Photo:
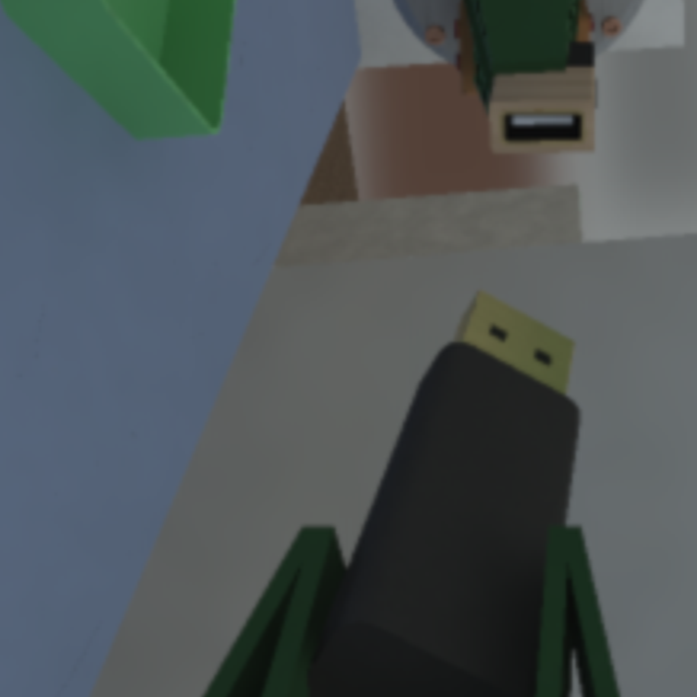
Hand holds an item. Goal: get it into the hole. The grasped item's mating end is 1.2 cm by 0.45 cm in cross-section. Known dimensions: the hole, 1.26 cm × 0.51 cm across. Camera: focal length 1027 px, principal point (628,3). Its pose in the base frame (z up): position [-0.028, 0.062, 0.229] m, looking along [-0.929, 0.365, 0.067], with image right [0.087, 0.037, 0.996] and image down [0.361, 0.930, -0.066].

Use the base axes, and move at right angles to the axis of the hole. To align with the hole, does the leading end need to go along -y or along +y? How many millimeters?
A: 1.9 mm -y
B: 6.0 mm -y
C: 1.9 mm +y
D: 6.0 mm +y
D
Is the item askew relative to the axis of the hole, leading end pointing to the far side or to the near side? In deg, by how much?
Far side, 5.4°
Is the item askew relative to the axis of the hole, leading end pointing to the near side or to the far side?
Far side
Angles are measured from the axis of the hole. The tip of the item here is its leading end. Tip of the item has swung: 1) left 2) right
2
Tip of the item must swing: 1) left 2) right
1
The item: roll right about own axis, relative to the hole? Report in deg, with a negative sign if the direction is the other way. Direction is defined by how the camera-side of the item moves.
30.9
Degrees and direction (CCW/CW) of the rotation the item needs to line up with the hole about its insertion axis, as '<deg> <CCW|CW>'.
30.9 CCW
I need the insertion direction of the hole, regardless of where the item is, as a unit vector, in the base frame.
[-1.00, 0.00, 0.06]
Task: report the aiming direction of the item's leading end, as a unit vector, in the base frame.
[-0.99, 0.11, 0.13]
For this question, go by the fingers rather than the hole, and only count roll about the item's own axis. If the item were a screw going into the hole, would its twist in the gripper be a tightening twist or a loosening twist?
It would be a tightening twist of 30.8 degrees.
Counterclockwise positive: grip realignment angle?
+30.8°
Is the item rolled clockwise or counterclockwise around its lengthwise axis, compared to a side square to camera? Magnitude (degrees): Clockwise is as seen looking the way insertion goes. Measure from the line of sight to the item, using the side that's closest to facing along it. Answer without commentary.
Clockwise, 16.4°
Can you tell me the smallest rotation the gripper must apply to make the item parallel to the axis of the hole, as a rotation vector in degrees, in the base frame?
[0, -4, 6]
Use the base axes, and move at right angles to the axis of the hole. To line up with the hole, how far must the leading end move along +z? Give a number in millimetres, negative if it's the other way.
-0.6
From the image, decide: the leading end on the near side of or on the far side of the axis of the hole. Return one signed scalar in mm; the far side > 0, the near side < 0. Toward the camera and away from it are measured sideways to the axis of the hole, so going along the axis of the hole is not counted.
-6.0
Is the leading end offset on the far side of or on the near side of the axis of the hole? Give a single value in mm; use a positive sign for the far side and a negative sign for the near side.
-6.0
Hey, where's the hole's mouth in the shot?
(542,127)
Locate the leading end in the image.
(518,329)
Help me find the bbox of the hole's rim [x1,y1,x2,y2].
[503, 112, 581, 141]
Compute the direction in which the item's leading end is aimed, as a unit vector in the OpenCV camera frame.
[0.05, -0.26, 0.96]
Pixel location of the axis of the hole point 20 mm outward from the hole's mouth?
(535,193)
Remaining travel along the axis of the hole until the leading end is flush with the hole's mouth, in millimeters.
57.4 mm
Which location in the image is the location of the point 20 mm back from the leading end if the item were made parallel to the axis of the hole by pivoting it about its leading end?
(502,475)
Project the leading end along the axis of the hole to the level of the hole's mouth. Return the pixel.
(544,93)
